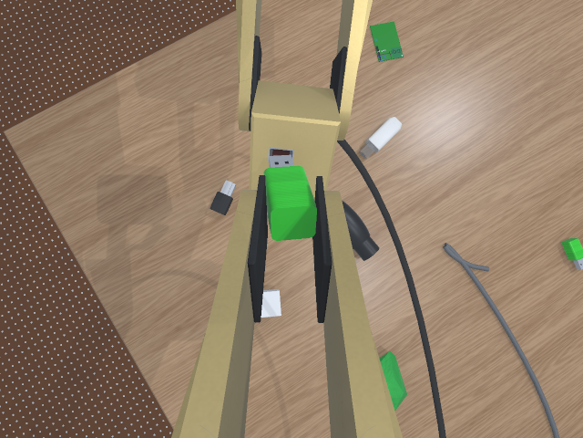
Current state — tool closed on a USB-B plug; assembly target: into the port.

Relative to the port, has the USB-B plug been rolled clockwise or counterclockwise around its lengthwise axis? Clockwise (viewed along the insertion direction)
counterclockwise
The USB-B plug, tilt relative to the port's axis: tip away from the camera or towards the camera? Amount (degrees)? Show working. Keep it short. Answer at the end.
Tip at (280, 164)
30 mm back along its center line: (291, 214)
If it were straight, that would be at (277, 217)
The difference has a component of 3.5 px towards the camera
At about 2.6 px/mm, that's 3.5 / 2.6 = 1.3 mm
Its tail end leans asin(1.3 / 30) = 2° that way, so its tip points away from the camera
Answer: 2 deg away
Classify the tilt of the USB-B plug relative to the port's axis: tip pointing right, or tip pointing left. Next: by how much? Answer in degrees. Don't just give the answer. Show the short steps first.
Tip at (280, 164)
30 mm back along its center line: (291, 214)
If it were straight, that would be at (277, 217)
The difference has a component of 14.4 px right
At about 3.39 px/mm, that's 14.4 / 3.39 = 4.2 mm
Its tail end leans asin(4.2 / 30) = 8° that way, so its tip points left
Answer: 8 deg left
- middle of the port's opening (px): (280, 158)
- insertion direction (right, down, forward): [-0.01, -0.65, 0.76]
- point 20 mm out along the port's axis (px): (278, 190)
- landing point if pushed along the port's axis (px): (280, 158)
